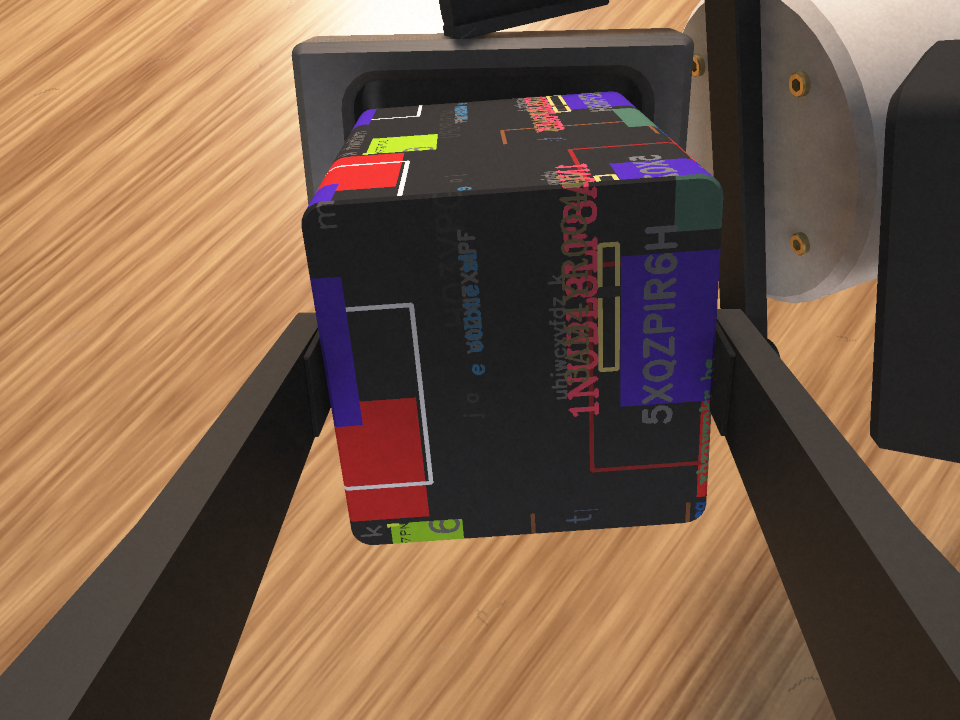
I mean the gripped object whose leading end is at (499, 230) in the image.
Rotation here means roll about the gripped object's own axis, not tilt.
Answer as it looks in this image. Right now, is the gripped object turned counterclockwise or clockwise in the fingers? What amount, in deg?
2.5° counterclockwise

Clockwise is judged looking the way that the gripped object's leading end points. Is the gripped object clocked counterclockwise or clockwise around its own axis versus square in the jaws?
Counterclockwise

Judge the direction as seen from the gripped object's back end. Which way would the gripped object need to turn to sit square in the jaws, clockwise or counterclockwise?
Clockwise
